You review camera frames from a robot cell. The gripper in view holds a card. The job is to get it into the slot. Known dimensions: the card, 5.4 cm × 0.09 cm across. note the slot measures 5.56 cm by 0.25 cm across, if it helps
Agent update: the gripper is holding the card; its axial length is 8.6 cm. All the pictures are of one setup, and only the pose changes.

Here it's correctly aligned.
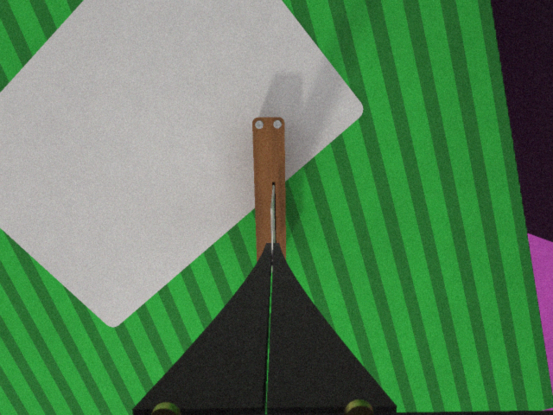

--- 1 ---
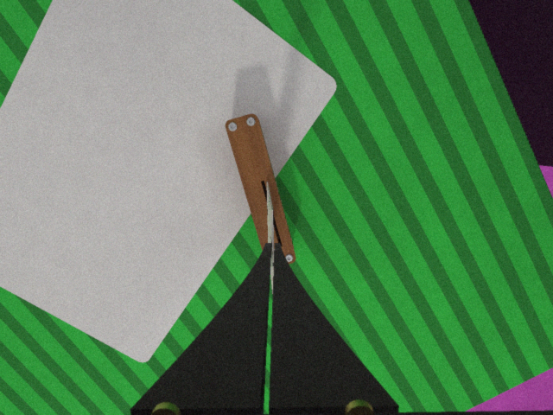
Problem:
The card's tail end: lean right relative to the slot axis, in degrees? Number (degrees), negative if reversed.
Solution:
2
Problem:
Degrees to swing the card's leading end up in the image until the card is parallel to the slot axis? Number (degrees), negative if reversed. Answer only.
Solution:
-1
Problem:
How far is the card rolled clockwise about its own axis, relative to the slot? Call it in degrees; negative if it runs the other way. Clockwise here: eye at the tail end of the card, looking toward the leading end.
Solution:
14
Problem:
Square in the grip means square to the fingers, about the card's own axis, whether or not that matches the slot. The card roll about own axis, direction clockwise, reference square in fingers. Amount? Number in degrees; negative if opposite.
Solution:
0
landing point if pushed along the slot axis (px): (267, 215)
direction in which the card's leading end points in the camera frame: [-0.06, -0.24, 0.97]

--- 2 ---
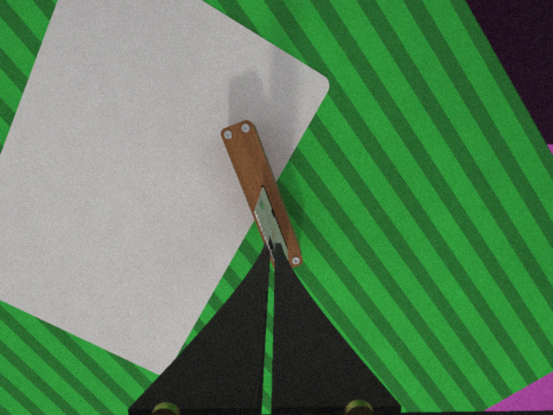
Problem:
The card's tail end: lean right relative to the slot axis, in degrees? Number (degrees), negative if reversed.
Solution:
0
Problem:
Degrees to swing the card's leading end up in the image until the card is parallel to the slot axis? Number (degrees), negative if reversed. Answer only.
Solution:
0
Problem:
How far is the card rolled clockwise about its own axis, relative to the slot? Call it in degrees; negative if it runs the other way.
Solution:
0
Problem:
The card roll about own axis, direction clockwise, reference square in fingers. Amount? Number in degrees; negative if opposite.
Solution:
-19
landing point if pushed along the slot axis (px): (274, 218)
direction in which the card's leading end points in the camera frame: [0.00, -0.21, 0.98]

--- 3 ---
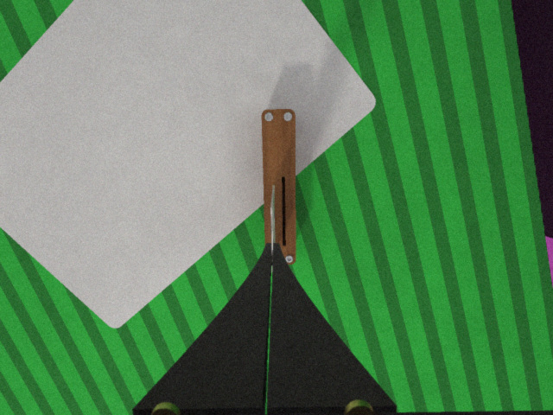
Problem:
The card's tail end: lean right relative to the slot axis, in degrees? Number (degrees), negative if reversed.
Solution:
0
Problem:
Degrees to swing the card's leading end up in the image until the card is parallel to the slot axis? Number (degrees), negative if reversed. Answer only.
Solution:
0
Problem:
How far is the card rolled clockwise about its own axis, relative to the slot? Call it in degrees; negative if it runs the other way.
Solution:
0
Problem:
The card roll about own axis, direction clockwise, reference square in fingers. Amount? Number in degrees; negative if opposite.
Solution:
0
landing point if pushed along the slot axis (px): (274, 218)
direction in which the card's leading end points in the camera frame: [0.00, -0.21, 0.98]

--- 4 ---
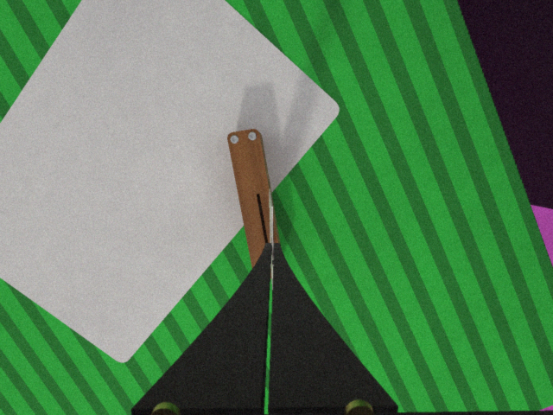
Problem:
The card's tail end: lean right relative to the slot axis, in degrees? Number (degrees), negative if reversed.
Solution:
3
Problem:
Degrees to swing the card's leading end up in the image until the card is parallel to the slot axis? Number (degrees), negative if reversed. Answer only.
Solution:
1
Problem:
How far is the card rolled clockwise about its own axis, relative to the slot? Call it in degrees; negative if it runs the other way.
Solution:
9
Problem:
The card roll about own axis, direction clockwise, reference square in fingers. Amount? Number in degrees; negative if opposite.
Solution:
0
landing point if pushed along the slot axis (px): (270, 221)
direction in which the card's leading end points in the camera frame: [-0.04, -0.16, 0.99]

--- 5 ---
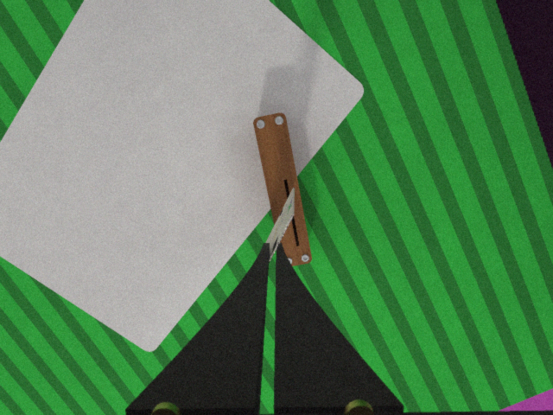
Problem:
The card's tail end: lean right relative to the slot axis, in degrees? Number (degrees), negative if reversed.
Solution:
-3
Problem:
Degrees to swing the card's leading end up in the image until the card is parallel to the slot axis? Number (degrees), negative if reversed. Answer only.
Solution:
0
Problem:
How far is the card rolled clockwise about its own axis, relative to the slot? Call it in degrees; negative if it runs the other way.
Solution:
37
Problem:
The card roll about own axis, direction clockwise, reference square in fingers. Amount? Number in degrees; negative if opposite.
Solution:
27
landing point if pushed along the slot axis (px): (278, 216)
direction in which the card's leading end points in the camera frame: [0.06, -0.22, 0.97]

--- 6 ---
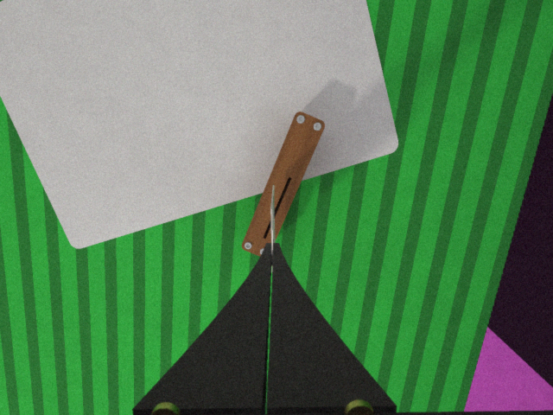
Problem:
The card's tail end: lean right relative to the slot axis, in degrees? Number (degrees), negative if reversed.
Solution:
2
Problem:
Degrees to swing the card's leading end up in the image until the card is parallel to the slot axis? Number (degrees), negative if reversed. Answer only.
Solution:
0
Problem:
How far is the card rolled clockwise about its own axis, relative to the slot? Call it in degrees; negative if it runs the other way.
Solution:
-24
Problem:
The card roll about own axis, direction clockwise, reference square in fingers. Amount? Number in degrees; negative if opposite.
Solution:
0
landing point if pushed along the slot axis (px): (274, 215)
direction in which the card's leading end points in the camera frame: [0.00, -0.21, 0.98]
